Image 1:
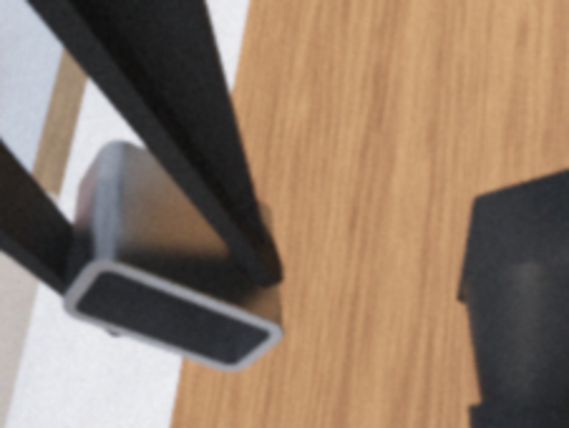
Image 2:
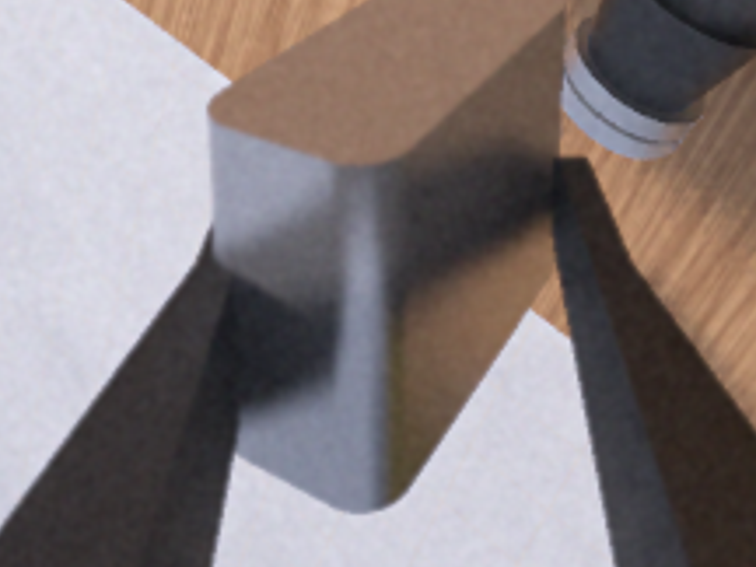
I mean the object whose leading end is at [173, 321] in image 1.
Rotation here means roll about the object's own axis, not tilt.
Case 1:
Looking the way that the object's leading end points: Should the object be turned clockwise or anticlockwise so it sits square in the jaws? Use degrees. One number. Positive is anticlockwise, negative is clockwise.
+30
